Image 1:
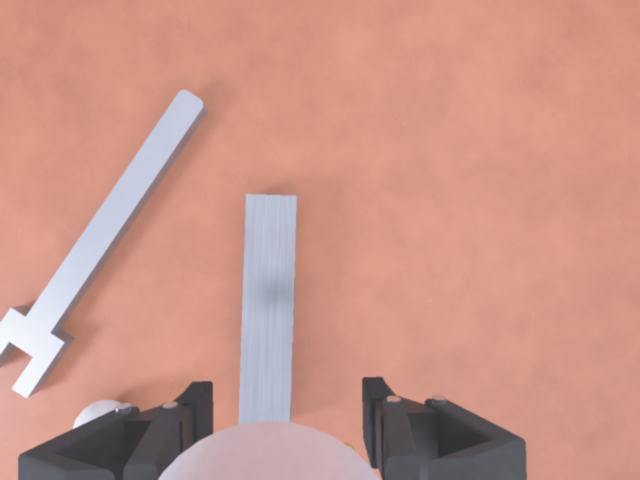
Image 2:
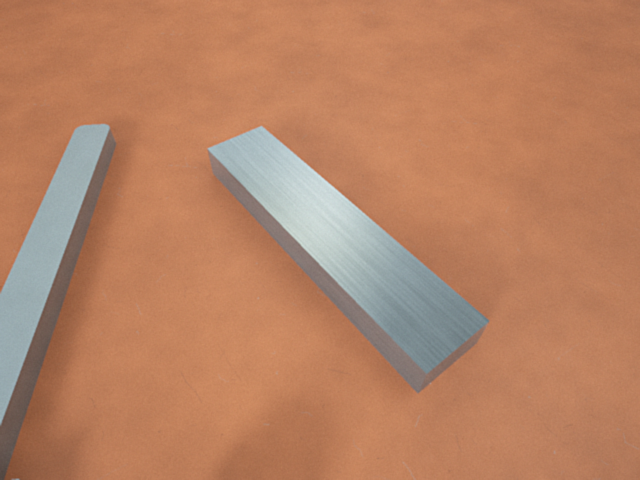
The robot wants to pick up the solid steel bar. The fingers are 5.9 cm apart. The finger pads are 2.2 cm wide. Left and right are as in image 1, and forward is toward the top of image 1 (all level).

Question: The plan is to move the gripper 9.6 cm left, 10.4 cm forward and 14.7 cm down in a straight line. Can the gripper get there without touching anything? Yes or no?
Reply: Yes
